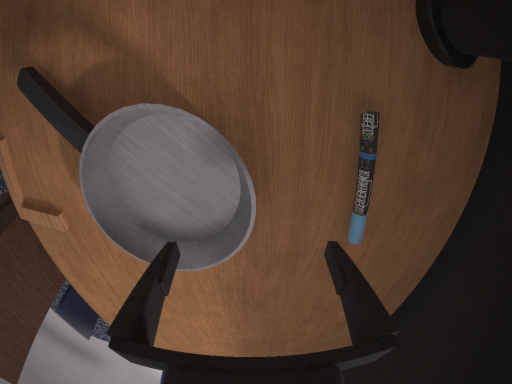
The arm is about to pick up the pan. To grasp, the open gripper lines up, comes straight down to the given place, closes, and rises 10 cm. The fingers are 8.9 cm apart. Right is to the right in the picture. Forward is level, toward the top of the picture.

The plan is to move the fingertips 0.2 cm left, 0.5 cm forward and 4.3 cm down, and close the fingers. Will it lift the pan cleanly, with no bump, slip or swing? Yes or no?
No
